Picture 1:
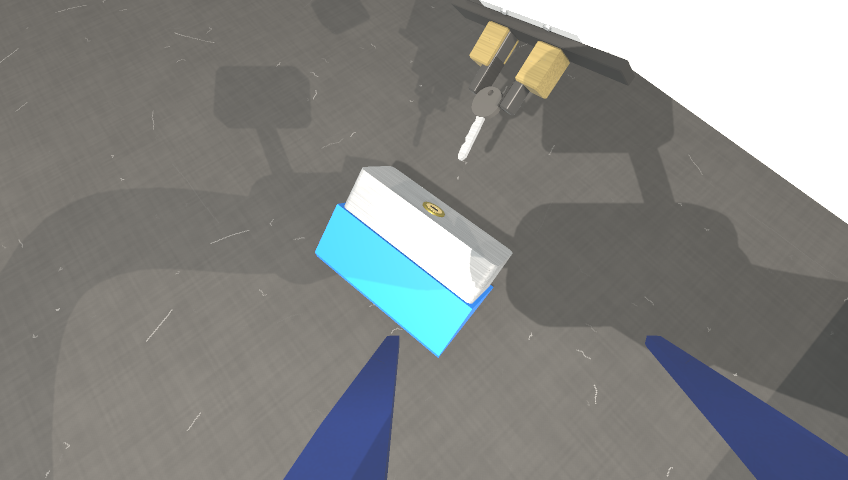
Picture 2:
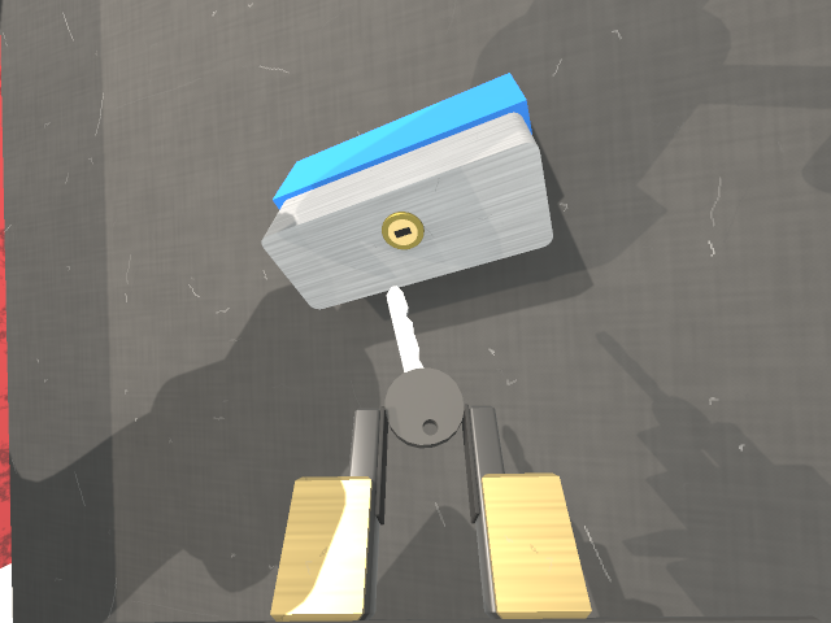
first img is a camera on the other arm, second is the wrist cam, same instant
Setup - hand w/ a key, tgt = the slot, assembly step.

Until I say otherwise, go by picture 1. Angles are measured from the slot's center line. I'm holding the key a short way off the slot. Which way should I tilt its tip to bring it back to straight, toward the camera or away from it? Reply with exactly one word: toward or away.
away
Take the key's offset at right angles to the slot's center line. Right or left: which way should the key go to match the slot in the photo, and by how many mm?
Right, 2 mm
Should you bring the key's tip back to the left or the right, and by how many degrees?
The left, 4°
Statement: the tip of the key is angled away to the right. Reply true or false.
true
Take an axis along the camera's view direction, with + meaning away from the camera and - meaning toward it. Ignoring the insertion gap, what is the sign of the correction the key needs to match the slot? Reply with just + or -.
+
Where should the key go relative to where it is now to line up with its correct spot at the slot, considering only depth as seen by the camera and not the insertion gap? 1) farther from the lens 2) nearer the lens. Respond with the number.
1
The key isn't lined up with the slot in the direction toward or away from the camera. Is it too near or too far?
Too near
